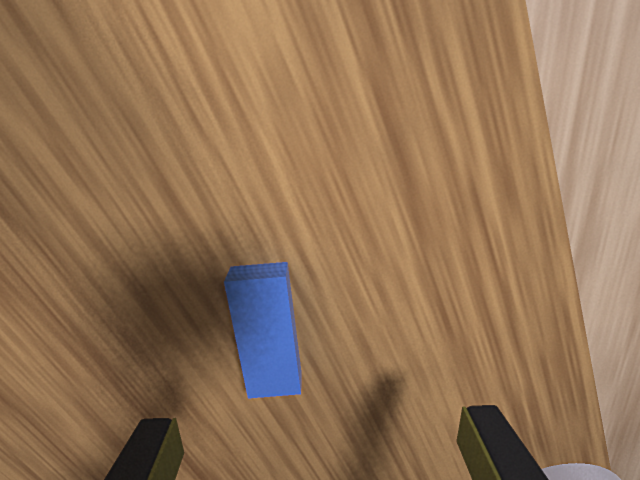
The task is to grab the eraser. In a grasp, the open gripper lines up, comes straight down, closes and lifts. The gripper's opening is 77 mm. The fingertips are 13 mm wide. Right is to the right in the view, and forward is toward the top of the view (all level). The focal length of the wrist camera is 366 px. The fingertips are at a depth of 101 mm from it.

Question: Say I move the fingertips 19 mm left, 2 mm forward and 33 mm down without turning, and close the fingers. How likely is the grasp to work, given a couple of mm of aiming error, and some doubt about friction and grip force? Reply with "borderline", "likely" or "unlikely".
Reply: unlikely

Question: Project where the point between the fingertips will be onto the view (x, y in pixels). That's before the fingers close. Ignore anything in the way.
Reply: (265, 344)

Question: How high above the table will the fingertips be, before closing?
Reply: 14 mm

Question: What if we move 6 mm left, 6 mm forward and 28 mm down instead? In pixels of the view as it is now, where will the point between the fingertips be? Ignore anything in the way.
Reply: (302, 346)

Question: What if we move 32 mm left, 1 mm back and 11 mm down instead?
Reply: (213, 402)

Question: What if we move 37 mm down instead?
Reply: (317, 344)

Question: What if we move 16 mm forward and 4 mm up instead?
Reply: (321, 396)
